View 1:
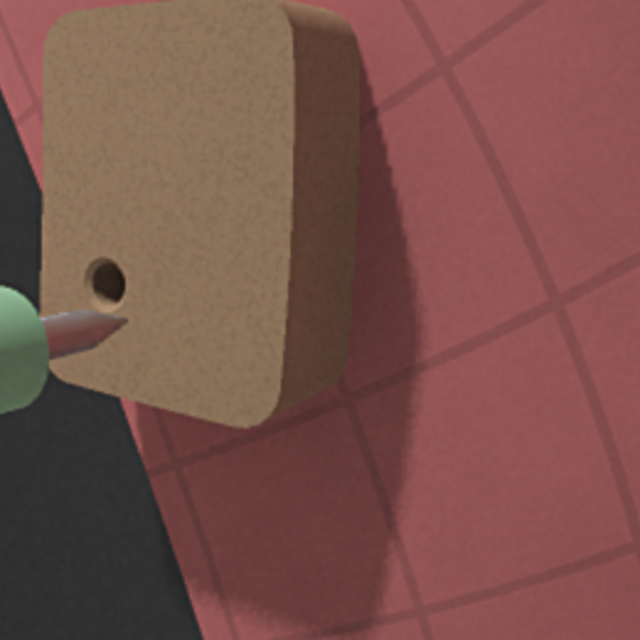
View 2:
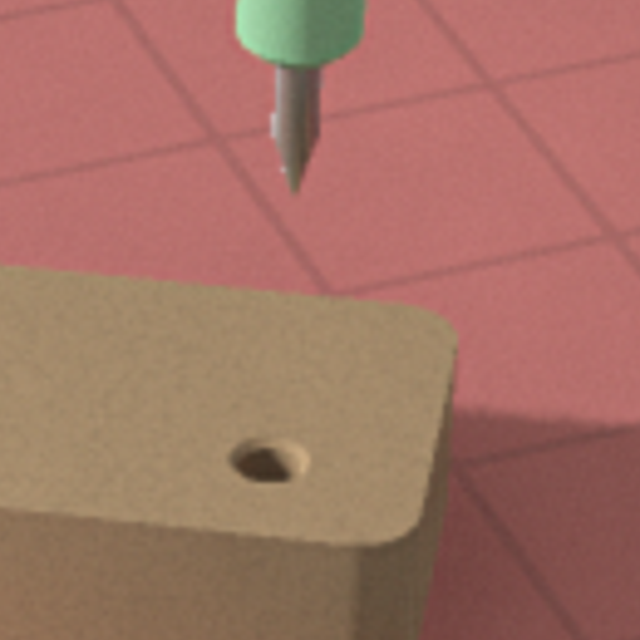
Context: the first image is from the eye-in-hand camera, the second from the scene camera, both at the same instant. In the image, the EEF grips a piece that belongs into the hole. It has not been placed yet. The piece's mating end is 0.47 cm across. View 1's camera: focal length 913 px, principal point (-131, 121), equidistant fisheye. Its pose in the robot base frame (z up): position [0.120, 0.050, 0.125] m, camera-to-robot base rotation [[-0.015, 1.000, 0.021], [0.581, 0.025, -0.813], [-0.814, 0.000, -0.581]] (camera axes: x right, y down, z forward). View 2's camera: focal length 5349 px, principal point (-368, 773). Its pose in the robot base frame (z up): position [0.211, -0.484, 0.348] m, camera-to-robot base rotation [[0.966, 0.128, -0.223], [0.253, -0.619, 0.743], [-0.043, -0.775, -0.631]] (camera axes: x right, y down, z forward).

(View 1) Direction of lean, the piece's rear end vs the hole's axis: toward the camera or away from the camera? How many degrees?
away, 1°
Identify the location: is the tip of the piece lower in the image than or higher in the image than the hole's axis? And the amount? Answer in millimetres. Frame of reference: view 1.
lower, 5 mm
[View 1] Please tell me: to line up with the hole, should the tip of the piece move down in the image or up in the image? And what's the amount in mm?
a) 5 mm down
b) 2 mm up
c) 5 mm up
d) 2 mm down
c
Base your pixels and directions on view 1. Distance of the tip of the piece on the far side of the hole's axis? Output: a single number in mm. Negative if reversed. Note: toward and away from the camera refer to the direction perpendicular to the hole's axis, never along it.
-19
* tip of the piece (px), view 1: (125, 320)
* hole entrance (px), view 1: (104, 285)
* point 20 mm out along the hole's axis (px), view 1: (8, 303)
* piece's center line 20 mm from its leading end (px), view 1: (2, 348)
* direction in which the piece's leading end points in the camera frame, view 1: [0.82, 0.00, 0.57]
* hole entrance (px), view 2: (269, 459)
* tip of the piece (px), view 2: (294, 192)
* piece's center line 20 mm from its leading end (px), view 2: (300, 27)
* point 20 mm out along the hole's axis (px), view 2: (275, 299)
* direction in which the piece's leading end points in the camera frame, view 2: [0.05, 0.77, 0.64]
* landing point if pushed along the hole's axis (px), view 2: (287, 350)
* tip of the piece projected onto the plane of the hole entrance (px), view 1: (216, 296)
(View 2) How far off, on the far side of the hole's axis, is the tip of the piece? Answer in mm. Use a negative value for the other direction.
20
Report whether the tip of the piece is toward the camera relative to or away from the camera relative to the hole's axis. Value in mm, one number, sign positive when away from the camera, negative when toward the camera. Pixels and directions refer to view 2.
20
